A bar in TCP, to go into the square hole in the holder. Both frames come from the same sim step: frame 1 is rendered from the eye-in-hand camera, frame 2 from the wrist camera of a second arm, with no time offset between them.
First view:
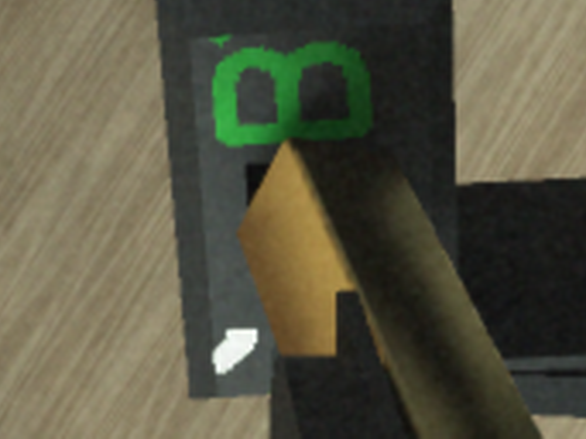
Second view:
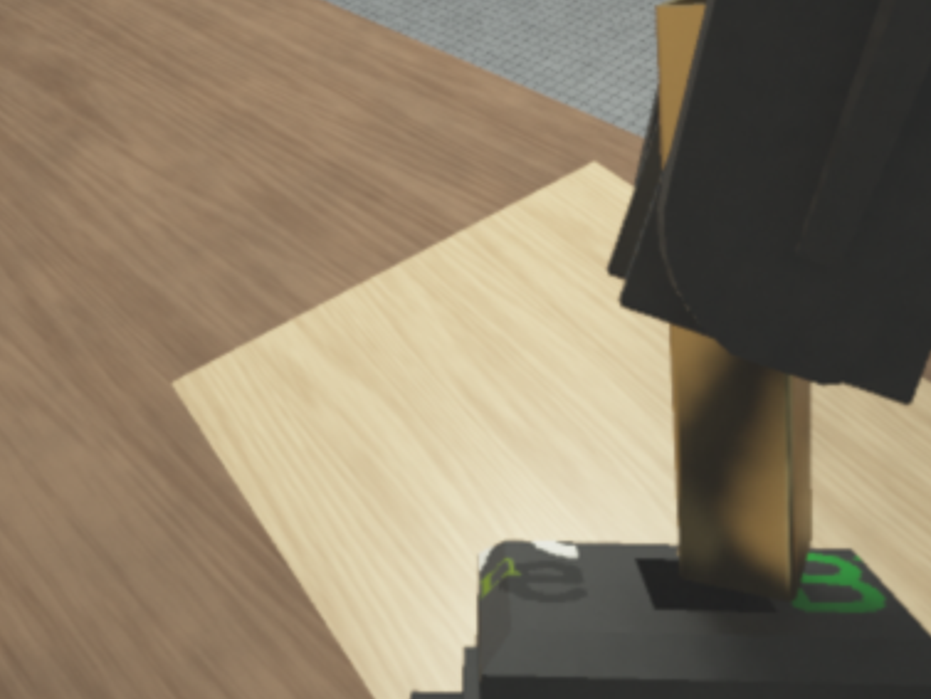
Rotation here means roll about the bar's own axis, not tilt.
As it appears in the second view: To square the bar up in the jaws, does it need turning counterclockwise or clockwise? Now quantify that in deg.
Counterclockwise, 23°
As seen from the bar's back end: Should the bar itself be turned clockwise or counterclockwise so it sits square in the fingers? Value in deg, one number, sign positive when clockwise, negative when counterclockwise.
-23
